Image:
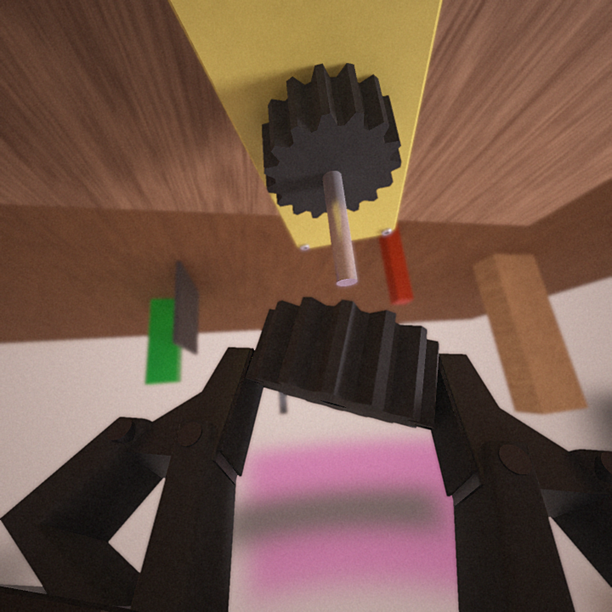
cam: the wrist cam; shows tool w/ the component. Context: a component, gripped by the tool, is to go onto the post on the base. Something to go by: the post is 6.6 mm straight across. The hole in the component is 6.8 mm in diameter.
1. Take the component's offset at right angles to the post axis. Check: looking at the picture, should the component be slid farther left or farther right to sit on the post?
Farther right
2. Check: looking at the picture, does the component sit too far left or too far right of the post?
Too far left
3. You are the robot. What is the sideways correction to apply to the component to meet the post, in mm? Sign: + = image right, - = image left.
+2.0 mm
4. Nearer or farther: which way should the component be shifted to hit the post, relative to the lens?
Farther
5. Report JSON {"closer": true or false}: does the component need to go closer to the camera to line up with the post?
{"closer": false}
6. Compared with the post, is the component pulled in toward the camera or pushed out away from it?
Pulled in
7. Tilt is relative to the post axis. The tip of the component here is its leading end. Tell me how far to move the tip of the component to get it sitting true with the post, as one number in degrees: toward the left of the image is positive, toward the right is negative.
18°
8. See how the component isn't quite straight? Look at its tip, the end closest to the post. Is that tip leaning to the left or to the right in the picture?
Right
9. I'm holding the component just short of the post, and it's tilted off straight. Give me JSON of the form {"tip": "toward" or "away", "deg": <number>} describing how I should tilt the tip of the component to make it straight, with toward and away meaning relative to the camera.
{"tip": "toward", "deg": 11}
